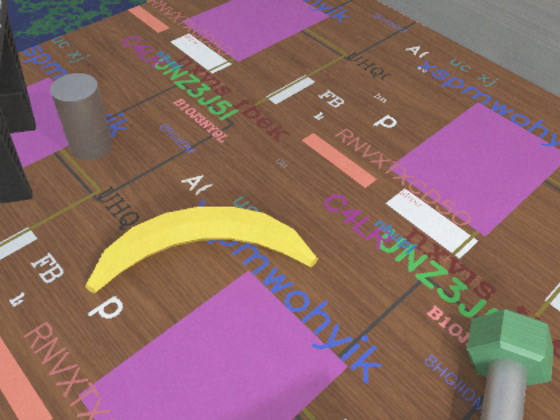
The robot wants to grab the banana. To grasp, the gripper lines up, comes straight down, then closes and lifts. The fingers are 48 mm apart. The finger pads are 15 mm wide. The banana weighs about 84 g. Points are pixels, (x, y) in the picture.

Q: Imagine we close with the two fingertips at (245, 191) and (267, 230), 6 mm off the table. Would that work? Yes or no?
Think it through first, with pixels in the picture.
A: Way in: a finger hits the banana at (260, 218).
Answer: No
